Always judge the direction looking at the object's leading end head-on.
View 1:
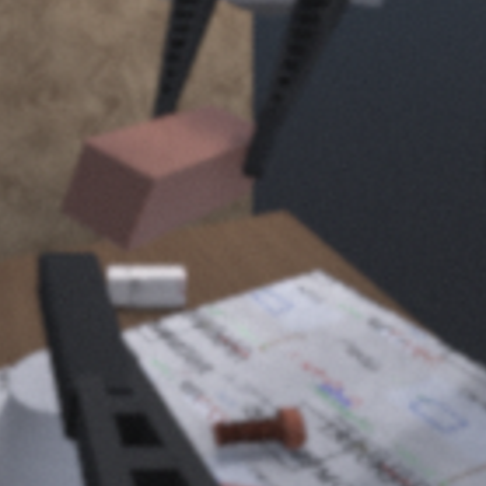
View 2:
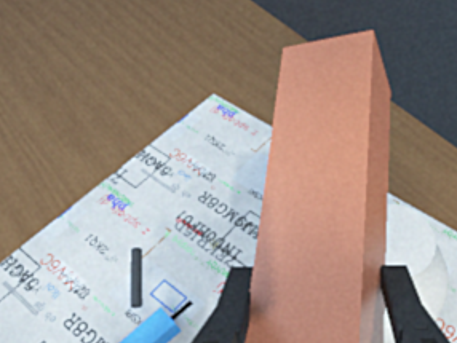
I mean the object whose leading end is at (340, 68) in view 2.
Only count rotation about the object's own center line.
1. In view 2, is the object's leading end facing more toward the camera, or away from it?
away
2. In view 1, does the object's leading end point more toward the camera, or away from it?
toward
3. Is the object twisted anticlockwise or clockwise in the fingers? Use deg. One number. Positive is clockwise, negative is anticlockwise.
18.9
